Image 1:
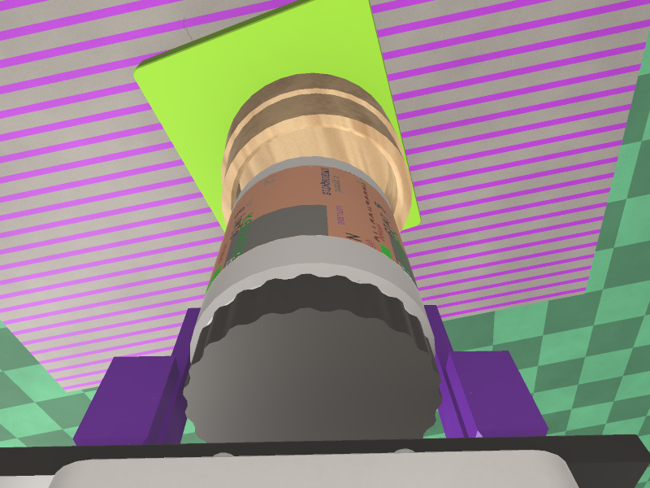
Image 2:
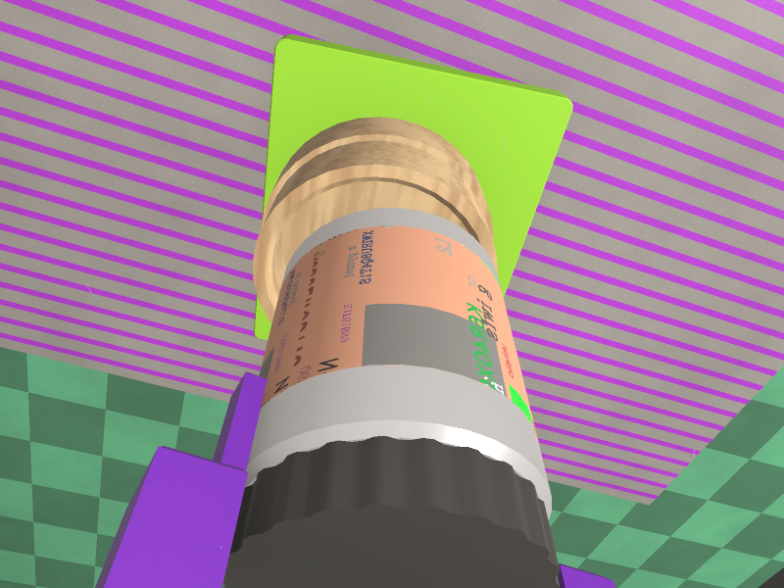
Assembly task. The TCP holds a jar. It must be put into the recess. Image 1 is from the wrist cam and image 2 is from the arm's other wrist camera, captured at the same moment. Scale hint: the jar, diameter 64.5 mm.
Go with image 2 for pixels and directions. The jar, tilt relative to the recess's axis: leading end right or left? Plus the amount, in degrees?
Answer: left, 1°
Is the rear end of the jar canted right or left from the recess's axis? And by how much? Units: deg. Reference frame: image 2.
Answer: right, 1°
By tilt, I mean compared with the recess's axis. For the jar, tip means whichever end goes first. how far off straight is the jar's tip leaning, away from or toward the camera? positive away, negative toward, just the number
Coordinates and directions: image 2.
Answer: -7°
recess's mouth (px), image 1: (318, 206)
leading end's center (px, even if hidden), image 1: (312, 231)
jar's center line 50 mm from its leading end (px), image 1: (313, 314)
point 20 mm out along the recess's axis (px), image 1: (322, 234)
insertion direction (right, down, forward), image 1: [-0.09, -0.60, 0.79]
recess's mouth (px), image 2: (375, 282)
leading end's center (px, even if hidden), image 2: (390, 297)
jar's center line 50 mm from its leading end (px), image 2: (390, 436)
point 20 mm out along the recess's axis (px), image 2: (373, 318)
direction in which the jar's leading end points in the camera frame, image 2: [0.00, -0.64, 0.77]
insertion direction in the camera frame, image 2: [0.01, -0.54, 0.84]
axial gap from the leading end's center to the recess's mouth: 11.8 mm
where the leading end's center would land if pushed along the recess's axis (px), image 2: (391, 277)
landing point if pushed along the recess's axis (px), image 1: (310, 215)
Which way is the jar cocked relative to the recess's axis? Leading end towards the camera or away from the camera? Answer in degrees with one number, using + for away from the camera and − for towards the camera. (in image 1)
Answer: 6
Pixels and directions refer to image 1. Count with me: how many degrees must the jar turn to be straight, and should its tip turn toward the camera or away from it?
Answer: 6 degrees, toward the camera.
